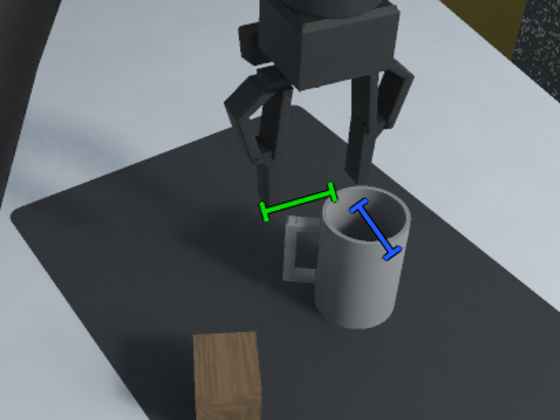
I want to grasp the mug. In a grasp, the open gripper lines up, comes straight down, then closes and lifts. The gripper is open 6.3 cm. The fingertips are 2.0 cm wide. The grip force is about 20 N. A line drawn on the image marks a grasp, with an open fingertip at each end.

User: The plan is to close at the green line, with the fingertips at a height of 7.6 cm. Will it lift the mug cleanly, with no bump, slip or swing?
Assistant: No
